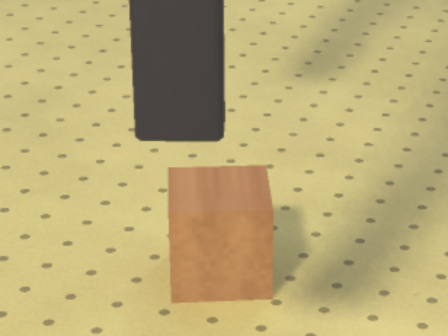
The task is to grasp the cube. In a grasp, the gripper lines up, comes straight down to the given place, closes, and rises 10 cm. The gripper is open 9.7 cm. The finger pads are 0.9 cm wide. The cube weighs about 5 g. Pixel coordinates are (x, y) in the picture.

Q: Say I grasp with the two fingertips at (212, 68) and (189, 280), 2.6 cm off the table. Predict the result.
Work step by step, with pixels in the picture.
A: Way in: clear.
Between the pads: nothing. They close 0.6 cm short of it.
Answer: The fingers miss it, and close on air.
